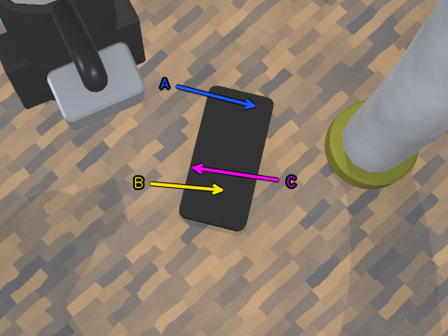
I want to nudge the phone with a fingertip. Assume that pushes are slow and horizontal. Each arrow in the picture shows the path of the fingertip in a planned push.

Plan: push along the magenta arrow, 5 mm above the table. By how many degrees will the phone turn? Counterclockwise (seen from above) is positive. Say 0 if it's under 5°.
-43

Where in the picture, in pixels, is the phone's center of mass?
(226, 157)

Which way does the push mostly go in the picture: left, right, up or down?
left

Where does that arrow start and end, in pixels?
From (277, 180) to (193, 167)
